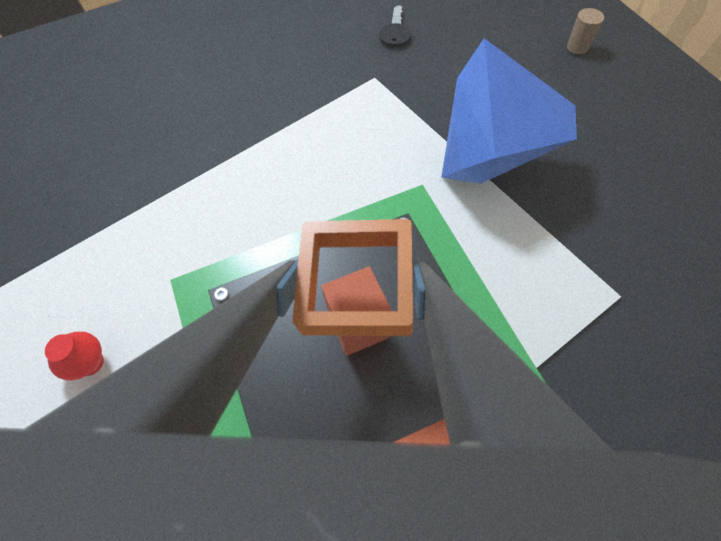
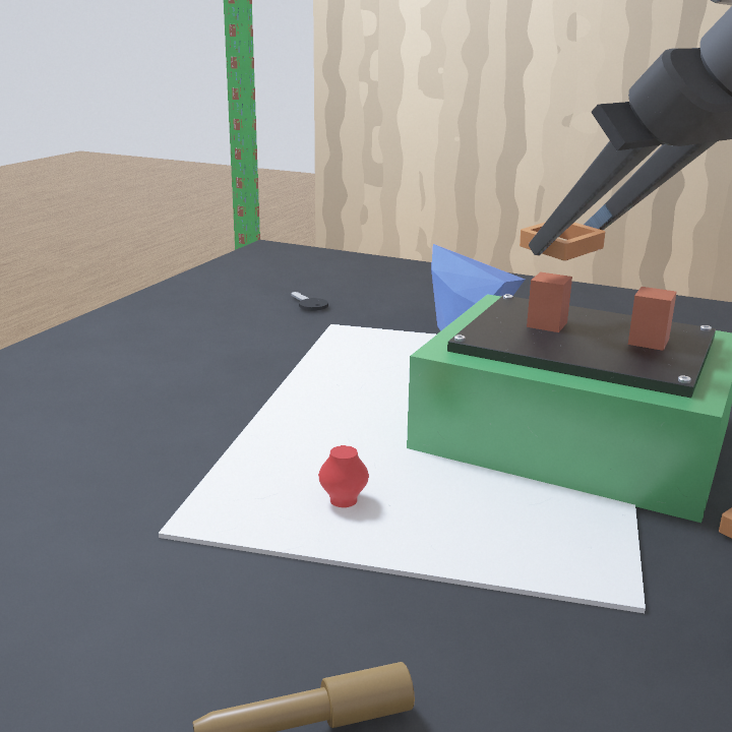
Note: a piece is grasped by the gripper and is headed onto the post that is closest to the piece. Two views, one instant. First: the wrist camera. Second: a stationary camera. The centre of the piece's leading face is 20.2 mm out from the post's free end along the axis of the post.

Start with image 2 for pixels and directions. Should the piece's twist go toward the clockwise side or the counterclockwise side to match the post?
counterclockwise

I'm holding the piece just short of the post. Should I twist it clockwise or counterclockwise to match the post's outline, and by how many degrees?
Counterclockwise, 25 degrees.

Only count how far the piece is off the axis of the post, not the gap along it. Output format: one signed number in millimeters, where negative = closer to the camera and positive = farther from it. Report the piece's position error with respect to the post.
-0.9

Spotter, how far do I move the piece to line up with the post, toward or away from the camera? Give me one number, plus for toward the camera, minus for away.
-0.9 mm

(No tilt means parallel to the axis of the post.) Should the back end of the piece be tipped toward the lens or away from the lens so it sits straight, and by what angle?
Away from the lens, 4°

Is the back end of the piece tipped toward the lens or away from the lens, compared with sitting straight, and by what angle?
Toward the lens, 4°

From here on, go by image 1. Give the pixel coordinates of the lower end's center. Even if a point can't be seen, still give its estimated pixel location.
[357, 283]

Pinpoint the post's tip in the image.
[355, 297]

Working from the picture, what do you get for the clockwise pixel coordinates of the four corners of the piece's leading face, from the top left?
[308, 236], [411, 234], [413, 336], [299, 335]

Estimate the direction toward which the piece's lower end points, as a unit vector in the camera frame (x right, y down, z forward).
[0.11, 0.43, 0.90]

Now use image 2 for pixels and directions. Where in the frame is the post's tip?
[551, 278]

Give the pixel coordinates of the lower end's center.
[561, 247]

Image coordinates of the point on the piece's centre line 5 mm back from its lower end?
[561, 239]

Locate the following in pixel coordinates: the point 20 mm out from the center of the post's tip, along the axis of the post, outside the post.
[554, 246]

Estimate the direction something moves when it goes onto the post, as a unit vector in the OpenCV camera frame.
[-0.01, 0.92, 0.38]

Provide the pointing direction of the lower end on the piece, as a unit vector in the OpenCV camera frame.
[0.02, 0.90, 0.44]

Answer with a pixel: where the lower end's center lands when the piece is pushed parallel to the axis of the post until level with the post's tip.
[557, 279]

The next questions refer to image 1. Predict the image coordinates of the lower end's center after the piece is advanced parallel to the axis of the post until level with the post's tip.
[359, 306]
